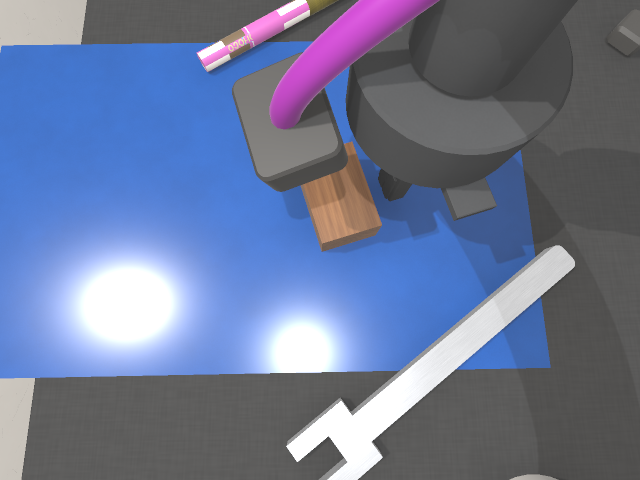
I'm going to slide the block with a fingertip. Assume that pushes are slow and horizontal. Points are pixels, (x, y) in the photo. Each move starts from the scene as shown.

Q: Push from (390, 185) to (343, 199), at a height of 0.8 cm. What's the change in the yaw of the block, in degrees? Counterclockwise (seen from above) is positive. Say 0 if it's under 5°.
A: 0

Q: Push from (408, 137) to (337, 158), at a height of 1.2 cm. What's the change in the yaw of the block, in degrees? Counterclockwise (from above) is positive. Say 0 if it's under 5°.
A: 19

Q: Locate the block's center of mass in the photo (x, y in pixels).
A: (336, 198)

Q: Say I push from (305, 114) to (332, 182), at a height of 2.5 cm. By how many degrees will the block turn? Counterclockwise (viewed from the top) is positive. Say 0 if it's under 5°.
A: 0

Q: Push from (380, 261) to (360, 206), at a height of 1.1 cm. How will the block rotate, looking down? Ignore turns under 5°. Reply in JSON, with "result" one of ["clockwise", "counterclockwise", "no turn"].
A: {"result": "counterclockwise"}

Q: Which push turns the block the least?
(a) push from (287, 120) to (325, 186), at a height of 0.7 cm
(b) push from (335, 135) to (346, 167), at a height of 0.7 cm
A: (a)

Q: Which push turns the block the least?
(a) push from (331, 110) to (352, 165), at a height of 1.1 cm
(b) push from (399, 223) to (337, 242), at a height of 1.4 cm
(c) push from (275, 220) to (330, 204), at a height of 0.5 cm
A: (c)
